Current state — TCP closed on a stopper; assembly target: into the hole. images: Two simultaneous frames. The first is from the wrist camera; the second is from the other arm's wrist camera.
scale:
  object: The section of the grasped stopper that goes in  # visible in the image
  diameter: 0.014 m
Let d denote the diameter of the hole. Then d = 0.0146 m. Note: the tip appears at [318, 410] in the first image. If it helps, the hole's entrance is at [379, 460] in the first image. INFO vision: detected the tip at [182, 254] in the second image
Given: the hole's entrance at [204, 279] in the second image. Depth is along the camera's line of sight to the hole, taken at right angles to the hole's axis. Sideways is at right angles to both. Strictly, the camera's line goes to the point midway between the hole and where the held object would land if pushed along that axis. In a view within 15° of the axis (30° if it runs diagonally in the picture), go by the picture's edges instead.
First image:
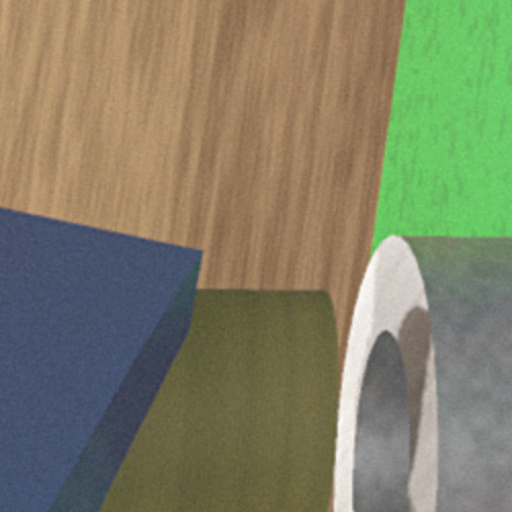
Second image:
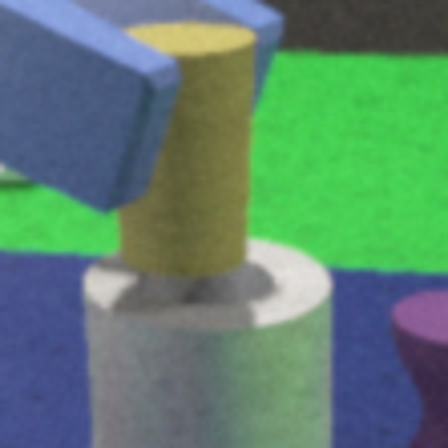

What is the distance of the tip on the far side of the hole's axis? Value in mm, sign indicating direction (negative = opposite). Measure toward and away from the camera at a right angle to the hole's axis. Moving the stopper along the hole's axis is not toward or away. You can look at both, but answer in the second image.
-3
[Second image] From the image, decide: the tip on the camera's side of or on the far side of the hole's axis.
camera's side
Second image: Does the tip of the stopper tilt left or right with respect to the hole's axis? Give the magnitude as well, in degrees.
1° left
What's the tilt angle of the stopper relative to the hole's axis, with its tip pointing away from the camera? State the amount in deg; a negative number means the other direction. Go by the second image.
-1
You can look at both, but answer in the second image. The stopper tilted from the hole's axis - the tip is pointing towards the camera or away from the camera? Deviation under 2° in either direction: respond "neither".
neither
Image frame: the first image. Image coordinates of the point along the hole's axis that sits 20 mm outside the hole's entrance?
[13, 482]
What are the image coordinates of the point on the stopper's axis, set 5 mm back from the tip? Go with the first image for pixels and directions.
[229, 416]
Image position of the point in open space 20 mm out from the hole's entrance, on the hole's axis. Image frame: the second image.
[199, 108]
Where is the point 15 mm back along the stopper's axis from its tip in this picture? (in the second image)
[181, 122]
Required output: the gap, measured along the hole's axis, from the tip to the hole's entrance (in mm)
4
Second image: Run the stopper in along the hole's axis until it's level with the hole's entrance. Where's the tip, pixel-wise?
[184, 291]
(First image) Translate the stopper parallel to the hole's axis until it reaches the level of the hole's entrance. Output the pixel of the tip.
[391, 406]
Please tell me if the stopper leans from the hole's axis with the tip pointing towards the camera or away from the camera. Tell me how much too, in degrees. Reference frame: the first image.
1° towards
